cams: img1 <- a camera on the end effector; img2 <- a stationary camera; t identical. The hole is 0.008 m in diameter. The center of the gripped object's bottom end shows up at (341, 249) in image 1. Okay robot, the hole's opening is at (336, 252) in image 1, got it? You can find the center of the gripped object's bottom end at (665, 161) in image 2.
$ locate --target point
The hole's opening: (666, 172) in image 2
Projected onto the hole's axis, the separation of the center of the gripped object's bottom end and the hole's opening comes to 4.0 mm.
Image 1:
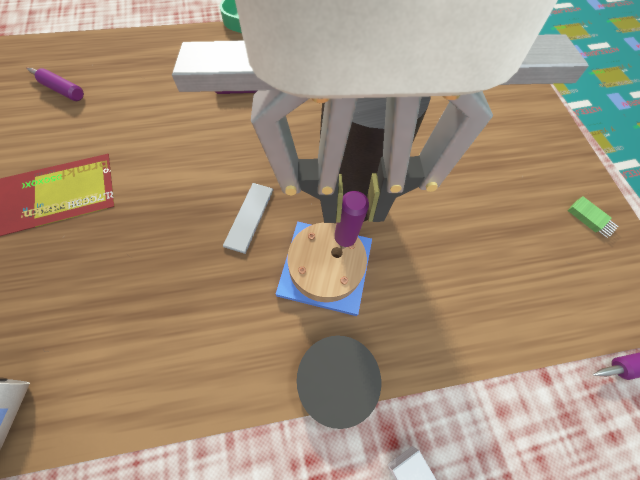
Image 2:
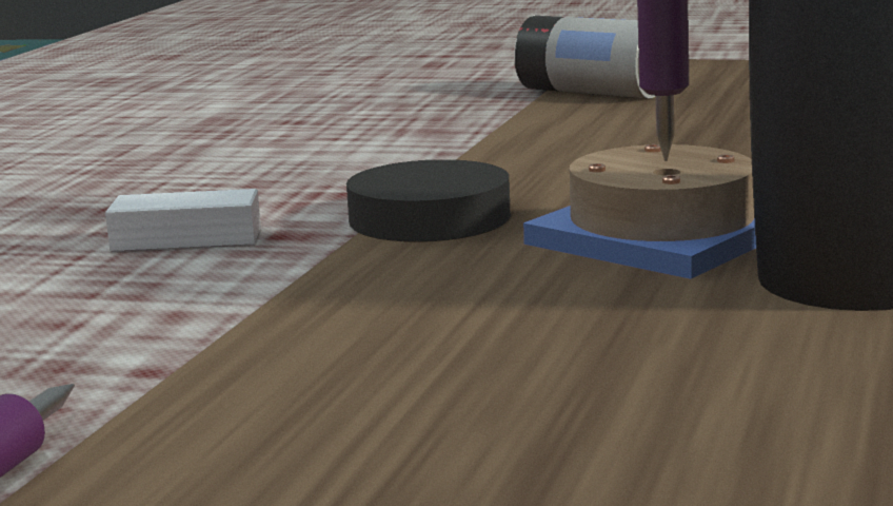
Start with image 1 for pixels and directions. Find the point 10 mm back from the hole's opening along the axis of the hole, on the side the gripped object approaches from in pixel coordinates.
(338, 246)
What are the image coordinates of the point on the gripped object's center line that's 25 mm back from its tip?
(346, 234)
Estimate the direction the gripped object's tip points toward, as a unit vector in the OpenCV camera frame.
[-0.04, 0.39, 0.92]
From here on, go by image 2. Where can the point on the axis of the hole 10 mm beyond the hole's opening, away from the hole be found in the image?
(666, 138)
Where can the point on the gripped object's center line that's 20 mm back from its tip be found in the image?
(664, 91)
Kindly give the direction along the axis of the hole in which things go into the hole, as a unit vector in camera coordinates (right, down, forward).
[0.05, 0.95, 0.30]
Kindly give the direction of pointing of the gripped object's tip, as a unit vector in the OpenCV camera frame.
[0.06, 0.96, 0.28]
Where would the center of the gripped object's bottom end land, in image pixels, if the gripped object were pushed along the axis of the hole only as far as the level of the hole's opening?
(665, 174)
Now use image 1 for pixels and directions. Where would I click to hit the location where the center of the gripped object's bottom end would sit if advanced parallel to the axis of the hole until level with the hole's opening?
(341, 251)
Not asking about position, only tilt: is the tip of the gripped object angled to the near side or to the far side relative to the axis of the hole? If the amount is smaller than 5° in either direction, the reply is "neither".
neither
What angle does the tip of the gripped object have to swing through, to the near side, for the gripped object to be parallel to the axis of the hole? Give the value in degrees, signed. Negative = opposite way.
1.2
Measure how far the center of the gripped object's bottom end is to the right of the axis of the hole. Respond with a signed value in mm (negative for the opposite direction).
3
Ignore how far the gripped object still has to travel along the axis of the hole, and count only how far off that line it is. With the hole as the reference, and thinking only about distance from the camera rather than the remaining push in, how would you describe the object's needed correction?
Closer to the camera
